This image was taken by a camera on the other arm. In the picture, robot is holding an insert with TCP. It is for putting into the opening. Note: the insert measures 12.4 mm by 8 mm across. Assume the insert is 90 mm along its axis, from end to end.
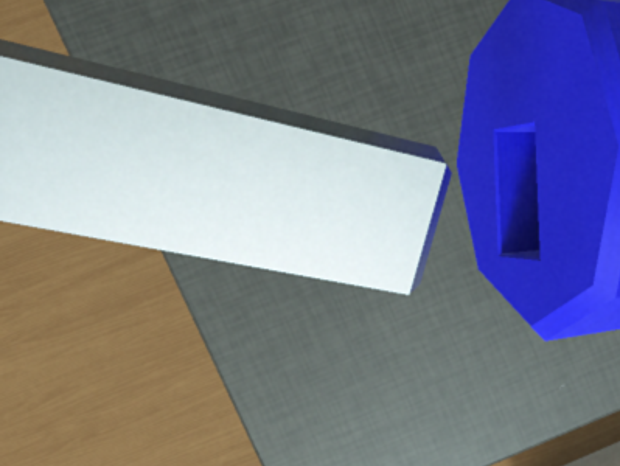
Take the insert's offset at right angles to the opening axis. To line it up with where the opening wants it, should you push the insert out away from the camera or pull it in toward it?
Push out
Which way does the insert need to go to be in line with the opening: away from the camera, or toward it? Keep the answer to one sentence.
It needs to go away from the camera.
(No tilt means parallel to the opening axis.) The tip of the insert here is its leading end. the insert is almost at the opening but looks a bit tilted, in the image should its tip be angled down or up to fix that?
its tip should be angled up.
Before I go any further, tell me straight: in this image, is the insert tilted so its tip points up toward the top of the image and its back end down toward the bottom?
No
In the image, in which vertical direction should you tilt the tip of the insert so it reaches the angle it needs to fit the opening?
Up
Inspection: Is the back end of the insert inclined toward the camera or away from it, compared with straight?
The back end is inclined 12° away from the camera.
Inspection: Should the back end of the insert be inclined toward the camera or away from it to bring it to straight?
The back end should be inclined 12° toward the camera.
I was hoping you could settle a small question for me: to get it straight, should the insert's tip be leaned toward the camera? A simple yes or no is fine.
No
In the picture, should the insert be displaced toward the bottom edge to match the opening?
No
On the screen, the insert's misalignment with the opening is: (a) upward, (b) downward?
(b) downward
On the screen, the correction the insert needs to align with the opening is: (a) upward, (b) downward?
(a) upward
